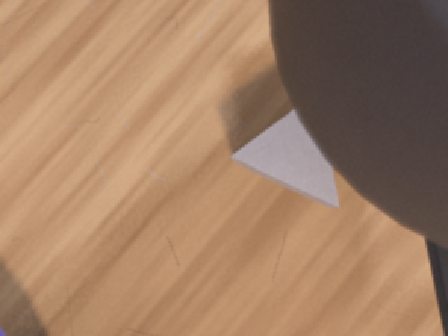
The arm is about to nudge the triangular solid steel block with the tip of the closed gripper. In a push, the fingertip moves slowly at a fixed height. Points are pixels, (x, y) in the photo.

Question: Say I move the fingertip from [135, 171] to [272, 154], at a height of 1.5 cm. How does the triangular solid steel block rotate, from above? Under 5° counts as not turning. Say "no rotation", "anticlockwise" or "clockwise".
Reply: no rotation
